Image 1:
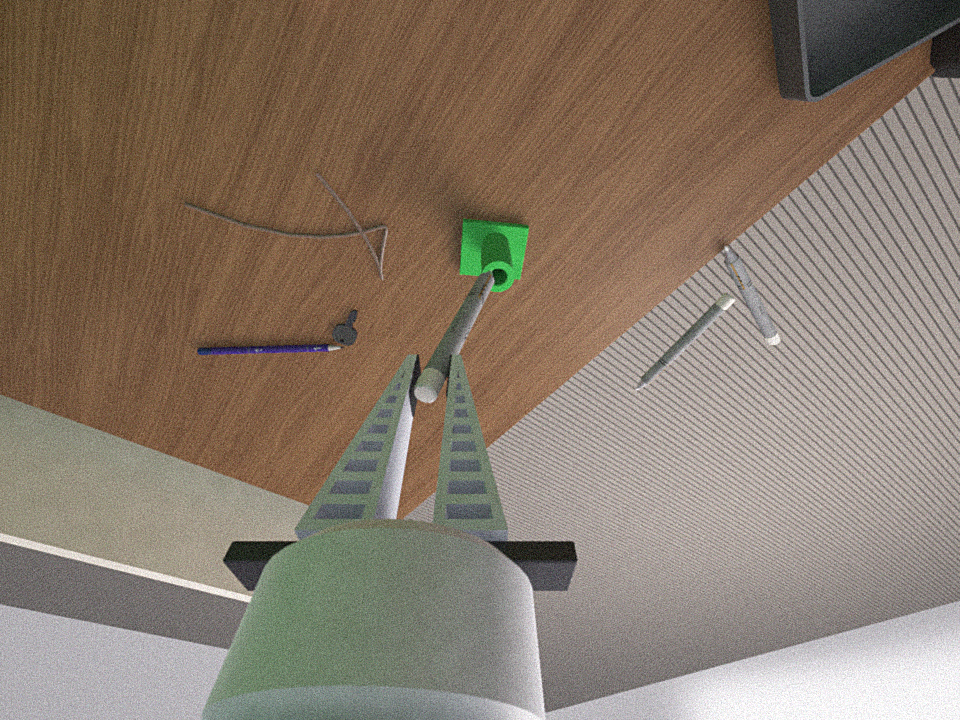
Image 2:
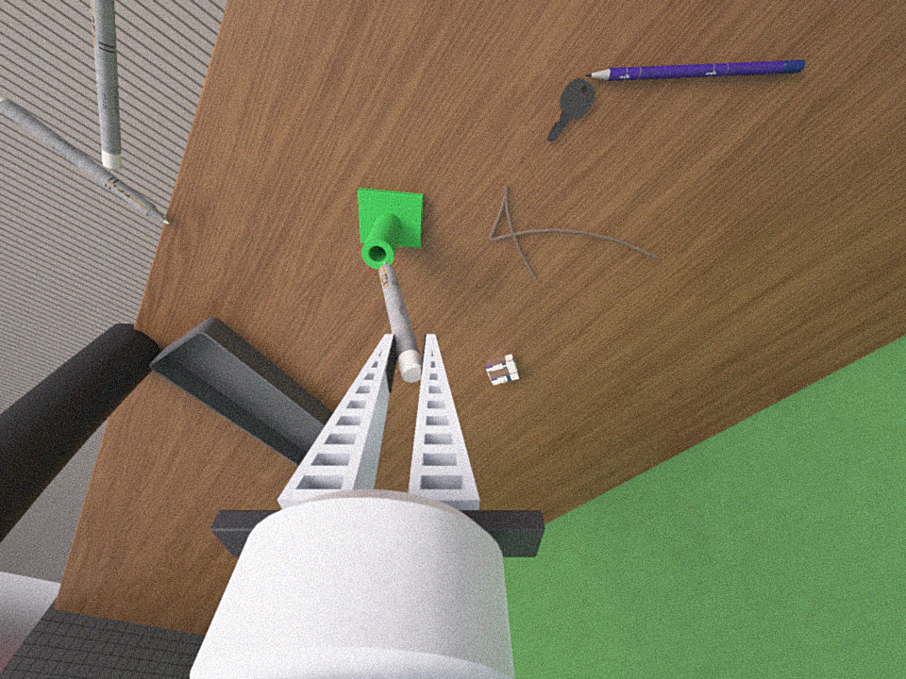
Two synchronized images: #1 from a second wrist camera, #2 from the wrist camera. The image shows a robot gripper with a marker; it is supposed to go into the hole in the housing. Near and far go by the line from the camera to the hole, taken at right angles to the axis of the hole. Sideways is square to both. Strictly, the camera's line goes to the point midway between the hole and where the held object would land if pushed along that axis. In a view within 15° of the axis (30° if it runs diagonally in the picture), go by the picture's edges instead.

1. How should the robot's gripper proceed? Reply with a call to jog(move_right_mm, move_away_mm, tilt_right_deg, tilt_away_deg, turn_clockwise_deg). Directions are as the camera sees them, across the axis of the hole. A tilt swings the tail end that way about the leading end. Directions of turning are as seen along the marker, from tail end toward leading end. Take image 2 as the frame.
jog(-6.8, -3.0, -13, 7, 0)
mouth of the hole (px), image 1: (497, 277)
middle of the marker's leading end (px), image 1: (491, 270)
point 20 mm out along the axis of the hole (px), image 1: (499, 290)
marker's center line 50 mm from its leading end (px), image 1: (471, 306)
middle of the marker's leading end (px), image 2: (384, 262)
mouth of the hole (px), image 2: (377, 254)
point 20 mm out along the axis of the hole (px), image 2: (372, 266)
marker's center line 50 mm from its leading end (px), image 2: (393, 295)
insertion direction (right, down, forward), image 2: [0.00, -0.61, 0.80]
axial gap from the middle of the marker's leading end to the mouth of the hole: 2 mm
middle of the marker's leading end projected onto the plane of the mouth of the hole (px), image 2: (385, 261)
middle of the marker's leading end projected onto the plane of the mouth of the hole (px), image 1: (491, 269)

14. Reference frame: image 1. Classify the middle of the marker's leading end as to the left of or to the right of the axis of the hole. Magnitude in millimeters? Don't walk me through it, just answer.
left, 4 mm

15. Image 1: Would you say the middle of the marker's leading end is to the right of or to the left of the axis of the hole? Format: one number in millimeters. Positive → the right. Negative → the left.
-4

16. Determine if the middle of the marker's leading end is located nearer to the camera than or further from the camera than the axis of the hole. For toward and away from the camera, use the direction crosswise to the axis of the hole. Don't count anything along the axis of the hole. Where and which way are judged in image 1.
nearer
